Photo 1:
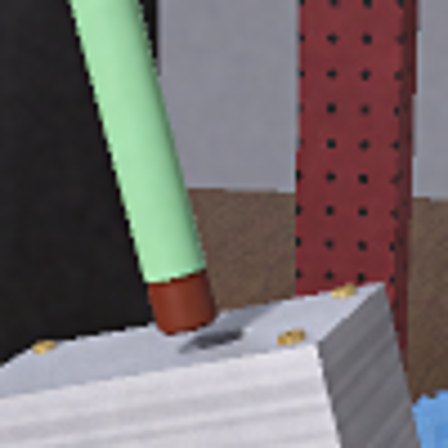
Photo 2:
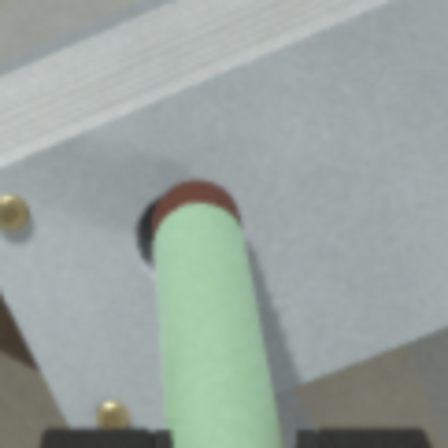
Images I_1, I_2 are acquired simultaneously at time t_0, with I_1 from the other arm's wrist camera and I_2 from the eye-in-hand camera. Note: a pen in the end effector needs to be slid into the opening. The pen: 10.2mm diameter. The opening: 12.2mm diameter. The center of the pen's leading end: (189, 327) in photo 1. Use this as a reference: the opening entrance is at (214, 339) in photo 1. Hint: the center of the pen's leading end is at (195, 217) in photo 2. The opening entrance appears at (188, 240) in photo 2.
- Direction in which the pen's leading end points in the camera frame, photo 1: [0.24, 0.93, 0.27]
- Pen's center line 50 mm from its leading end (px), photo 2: (219, 409)
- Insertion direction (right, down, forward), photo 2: [0.00, -0.39, 0.92]
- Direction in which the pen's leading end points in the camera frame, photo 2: [0.00, -0.39, 0.92]
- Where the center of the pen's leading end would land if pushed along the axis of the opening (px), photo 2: (194, 208)
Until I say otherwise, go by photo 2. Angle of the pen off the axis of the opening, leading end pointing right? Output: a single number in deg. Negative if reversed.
0
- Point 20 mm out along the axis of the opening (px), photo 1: (184, 220)
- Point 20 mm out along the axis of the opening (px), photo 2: (195, 305)
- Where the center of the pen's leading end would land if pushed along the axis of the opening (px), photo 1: (194, 347)
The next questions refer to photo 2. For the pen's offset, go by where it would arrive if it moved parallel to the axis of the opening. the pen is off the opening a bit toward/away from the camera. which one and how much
toward, 4 mm
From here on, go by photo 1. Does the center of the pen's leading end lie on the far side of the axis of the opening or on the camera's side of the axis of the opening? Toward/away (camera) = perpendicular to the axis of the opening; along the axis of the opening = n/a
Camera's side
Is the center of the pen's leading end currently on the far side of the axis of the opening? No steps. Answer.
No
